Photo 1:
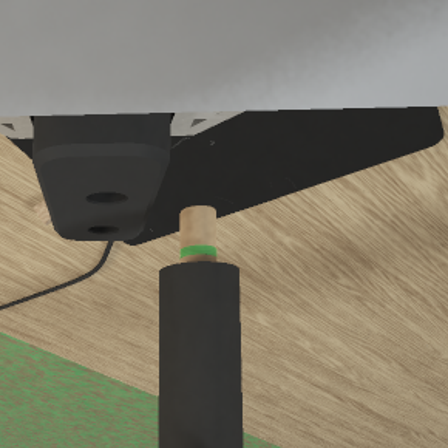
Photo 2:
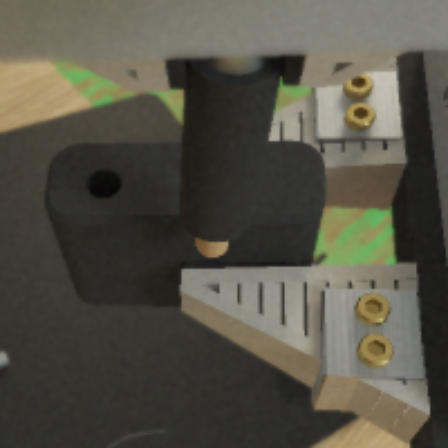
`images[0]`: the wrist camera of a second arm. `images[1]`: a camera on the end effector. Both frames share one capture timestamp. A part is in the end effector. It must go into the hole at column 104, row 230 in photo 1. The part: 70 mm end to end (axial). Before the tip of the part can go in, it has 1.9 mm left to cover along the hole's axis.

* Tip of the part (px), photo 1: (197, 211)
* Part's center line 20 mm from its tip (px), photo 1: (199, 337)
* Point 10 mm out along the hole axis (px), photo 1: (103, 279)
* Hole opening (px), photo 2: (103, 183)
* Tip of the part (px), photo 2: (211, 244)
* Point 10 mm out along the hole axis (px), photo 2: (95, 146)
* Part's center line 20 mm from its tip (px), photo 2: (221, 168)
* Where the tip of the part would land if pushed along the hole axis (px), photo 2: (212, 250)
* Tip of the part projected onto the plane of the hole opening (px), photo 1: (198, 199)
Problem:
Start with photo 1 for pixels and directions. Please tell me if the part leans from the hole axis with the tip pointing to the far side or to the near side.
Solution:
Far side
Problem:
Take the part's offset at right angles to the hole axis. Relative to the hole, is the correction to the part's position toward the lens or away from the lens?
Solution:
Away from the lens
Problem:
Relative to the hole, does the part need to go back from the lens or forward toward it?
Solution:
Back from the lens, 18.8 mm.
